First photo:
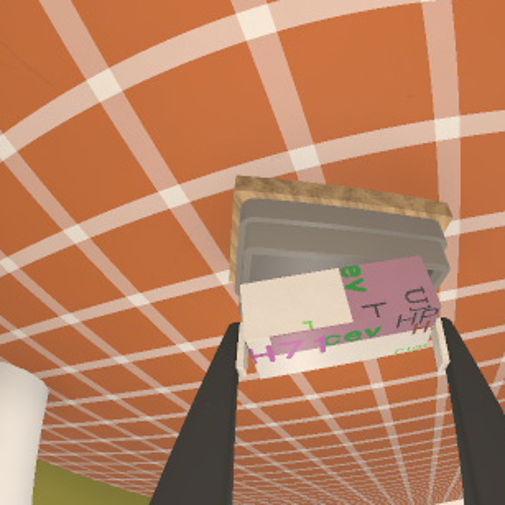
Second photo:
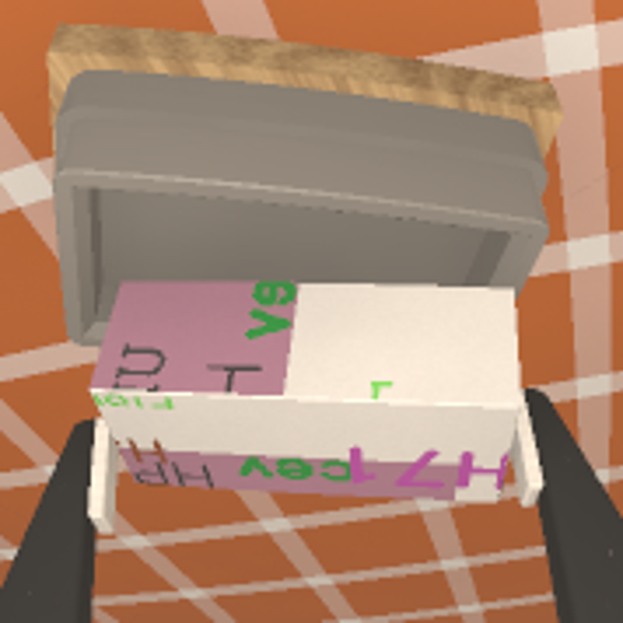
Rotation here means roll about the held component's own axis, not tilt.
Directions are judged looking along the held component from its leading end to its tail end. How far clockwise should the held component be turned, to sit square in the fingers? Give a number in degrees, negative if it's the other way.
-2

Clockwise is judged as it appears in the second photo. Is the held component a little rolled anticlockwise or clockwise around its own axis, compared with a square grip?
Anticlockwise

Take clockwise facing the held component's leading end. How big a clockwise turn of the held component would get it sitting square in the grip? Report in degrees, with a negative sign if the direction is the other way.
-2
